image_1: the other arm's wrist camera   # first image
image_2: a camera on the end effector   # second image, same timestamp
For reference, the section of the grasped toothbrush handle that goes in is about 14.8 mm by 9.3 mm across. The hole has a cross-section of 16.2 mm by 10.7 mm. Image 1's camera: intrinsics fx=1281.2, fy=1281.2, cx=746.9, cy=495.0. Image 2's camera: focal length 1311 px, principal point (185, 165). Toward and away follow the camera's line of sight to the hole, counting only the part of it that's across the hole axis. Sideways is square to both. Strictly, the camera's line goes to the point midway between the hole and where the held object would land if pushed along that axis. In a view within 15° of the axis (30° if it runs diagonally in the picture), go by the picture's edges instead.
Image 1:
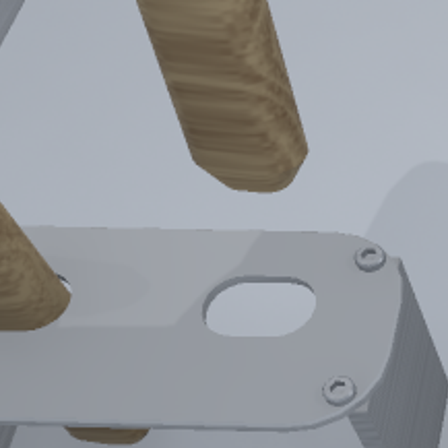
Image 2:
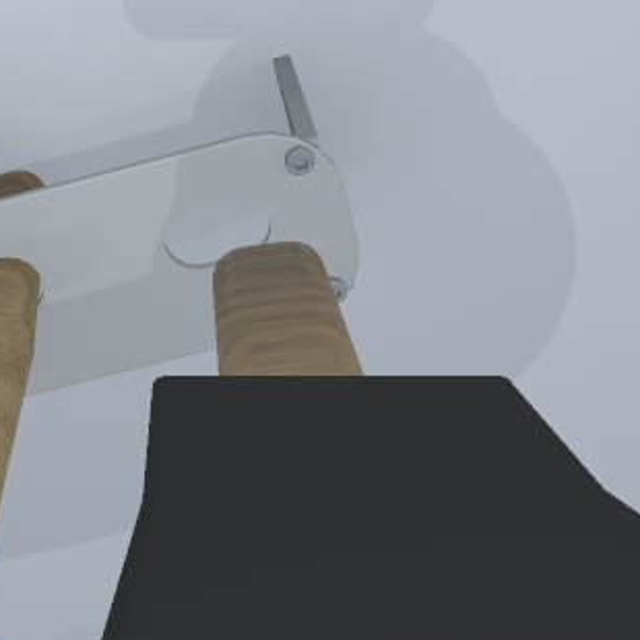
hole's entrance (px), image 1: (258, 305)
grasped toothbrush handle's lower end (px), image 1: (259, 179)
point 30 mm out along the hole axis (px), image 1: (173, 154)
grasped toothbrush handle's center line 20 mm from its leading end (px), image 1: (212, 33)
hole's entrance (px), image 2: (217, 233)
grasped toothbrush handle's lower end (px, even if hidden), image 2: (267, 269)
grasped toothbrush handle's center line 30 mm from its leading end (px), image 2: (283, 346)
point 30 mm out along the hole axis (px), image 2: (234, 346)
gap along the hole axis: 20.9 mm
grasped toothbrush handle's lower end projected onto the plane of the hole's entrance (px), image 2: (251, 197)
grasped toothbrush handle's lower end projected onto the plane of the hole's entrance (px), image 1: (309, 281)
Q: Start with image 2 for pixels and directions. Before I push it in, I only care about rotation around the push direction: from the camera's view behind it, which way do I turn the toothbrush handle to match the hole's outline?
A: Counterclockwise
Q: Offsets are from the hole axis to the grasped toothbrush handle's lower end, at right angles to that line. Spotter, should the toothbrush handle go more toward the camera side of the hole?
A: No
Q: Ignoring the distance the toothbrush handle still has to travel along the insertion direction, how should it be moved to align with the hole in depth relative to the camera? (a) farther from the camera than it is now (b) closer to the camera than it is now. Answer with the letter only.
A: a
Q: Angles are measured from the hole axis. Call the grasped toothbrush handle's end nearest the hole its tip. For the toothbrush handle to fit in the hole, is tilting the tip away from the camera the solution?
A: No
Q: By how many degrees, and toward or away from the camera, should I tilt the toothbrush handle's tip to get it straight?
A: 14 degrees, toward the camera.
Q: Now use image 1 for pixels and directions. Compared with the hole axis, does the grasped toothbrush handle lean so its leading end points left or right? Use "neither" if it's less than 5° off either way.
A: left
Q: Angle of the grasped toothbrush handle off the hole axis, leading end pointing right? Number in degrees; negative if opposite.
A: -8
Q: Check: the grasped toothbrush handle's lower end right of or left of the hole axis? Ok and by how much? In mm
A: right, 7.8 mm
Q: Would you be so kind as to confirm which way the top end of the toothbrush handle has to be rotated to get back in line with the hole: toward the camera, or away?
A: Toward
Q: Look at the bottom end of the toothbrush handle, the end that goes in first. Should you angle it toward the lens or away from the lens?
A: away
